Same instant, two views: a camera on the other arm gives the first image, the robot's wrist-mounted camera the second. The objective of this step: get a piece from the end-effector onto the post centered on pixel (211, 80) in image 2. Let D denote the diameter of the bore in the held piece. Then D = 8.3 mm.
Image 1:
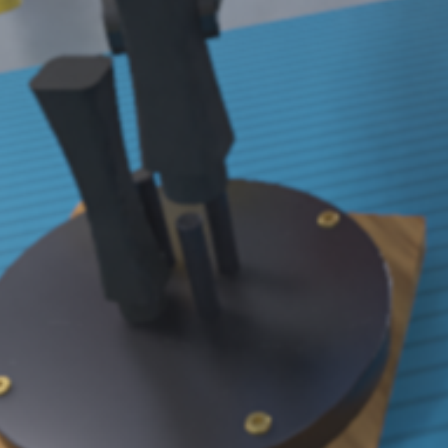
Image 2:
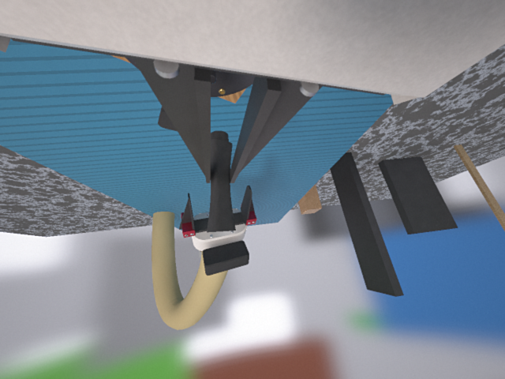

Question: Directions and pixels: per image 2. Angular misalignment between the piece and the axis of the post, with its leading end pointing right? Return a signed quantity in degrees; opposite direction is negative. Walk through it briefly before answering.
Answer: Leading end at (219, 135)
50 mm back along its center line: (220, 192)
If it were straight, that would be at (220, 192)
The difference has a component of 0.5 px right
At about 1.29 px/mm, that's 0.5 / 1.29 = 0.4 mm
Its rear end leans asin(0.4 / 50) = 0° that way
Answer: 0
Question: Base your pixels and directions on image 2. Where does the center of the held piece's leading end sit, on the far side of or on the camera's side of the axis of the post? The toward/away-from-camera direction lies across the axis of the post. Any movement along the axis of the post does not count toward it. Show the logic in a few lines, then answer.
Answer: Image 2: leading end at (219, 135), post at (211, 80)
Image 1: leading end at (195, 185), post at (187, 219)
Let g be the gap along the axis, d the offset away from image 2's camera, and s the offset to the right in image 2
s ≈ 6.0 mm
In image 2 it looks 39.9 mm out along the axis: 0.7 g + 0.72 d - 0.02 s = 39.9
In image 1 it looks 7.0 mm out along the axis: 0.82 g - 0.58 d - 0.05 s = 7.0
Solving: g = 28.6 mm, d = 27.8 mm
Answer: Far side
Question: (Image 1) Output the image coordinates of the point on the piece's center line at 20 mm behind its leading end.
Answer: (179, 107)
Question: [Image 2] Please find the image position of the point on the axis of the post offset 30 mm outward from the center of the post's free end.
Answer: (211, 114)
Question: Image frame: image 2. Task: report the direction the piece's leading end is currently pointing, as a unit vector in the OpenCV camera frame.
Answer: [-0.06, -0.97, 0.23]
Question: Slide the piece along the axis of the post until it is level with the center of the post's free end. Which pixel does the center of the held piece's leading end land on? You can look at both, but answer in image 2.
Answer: (218, 106)
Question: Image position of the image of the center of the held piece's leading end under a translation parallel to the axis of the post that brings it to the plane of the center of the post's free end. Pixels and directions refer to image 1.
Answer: (216, 279)
